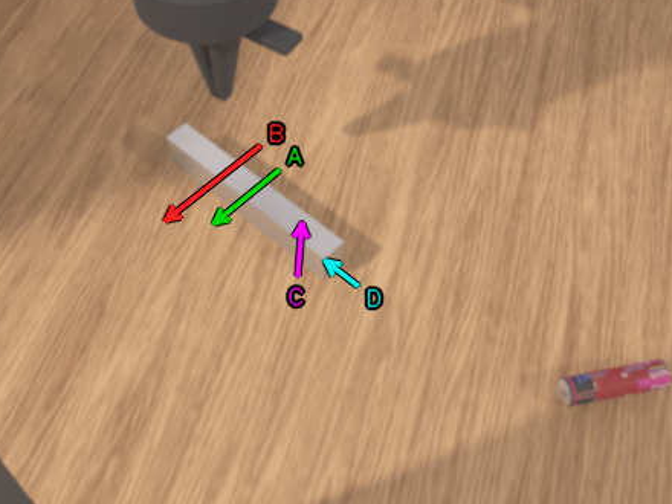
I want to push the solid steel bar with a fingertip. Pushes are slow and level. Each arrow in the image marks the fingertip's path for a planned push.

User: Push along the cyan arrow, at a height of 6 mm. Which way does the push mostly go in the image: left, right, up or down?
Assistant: left

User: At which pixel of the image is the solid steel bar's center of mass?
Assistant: [251, 198]

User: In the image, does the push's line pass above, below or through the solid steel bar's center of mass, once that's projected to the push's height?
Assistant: Through it

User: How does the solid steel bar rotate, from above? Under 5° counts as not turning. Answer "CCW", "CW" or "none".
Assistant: none
